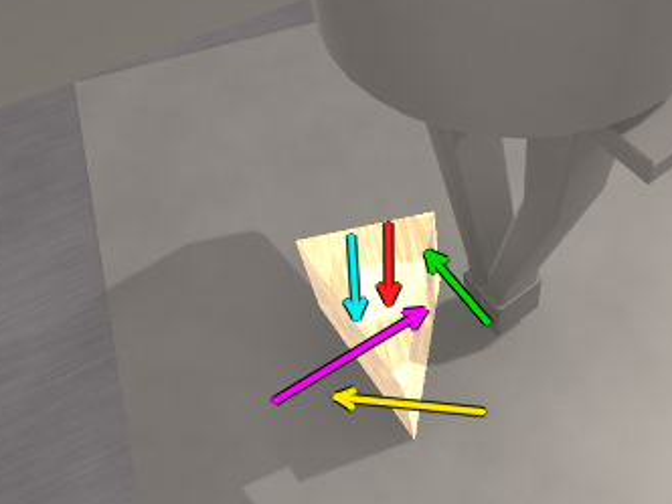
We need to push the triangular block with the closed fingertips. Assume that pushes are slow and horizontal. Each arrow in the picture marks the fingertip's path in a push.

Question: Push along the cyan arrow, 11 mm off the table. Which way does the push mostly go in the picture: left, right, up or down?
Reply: down

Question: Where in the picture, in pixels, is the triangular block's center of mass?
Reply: (384, 309)

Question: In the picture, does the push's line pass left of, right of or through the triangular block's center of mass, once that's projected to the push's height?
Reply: Left of it

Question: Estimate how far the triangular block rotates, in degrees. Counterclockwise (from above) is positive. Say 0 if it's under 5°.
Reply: 30
